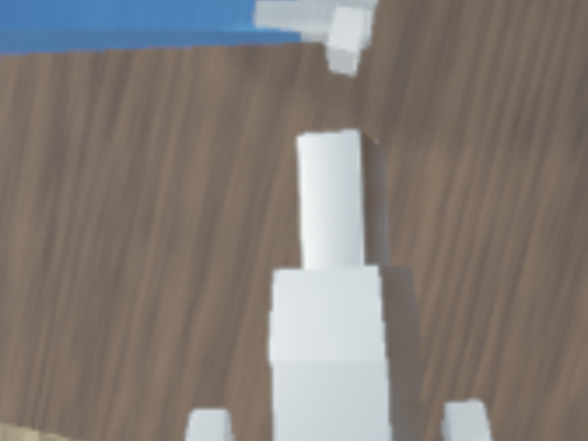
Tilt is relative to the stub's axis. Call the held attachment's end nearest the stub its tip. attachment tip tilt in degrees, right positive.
-15
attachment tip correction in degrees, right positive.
15
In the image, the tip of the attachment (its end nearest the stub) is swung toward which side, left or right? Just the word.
left
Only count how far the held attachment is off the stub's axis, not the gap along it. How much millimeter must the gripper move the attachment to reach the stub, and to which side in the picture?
3.5 mm to the left
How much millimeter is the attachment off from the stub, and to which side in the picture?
3.5 mm to the right
